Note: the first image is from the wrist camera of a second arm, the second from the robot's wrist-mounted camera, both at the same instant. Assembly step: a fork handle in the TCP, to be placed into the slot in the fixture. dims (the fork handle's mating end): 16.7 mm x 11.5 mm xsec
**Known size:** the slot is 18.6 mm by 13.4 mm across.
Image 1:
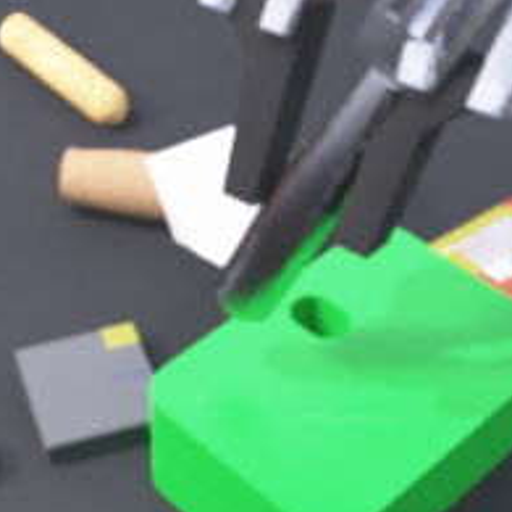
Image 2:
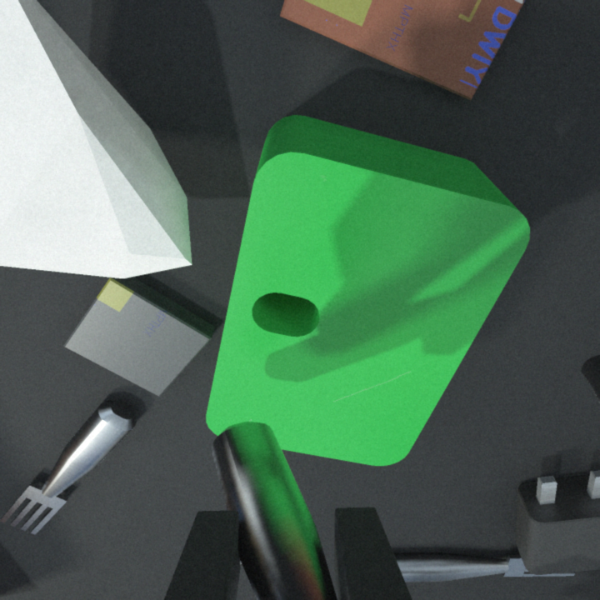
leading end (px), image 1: [236, 306]
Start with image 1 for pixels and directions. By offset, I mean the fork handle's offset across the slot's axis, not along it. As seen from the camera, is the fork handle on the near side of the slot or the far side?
near
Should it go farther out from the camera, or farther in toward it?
Farther out from the camera, 18.3 mm.
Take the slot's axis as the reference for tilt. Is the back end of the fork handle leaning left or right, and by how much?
Right, 22°
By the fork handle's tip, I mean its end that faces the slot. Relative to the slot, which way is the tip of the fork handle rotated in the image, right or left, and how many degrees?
Left, 22 degrees
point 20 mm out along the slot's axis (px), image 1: [328, 260]
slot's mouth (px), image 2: [285, 315]
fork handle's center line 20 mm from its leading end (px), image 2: [259, 488]
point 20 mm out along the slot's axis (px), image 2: [282, 364]
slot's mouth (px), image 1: [319, 316]
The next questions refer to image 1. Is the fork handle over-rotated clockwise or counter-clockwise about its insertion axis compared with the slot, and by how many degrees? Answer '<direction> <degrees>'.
counter-clockwise 15
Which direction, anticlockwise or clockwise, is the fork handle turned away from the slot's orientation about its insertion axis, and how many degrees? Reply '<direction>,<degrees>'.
anticlockwise,15
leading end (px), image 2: [239, 433]
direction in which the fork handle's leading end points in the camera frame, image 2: [-0.34, -0.40, 0.85]
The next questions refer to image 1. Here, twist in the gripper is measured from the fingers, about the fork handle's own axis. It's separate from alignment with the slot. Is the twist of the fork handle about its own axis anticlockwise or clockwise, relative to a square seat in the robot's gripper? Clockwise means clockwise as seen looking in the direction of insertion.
anticlockwise
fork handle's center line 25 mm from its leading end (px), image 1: [280, 239]
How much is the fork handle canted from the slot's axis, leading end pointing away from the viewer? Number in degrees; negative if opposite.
2
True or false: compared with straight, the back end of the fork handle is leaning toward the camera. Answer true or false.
true
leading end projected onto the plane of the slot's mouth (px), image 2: [247, 384]
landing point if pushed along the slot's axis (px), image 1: [233, 358]
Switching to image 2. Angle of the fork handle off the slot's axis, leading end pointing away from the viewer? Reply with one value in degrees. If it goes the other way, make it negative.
11
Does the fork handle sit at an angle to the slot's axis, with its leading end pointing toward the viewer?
no
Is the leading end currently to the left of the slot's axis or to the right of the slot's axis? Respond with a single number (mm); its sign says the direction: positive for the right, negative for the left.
-8.7
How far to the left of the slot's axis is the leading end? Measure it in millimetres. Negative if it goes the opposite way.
8.7
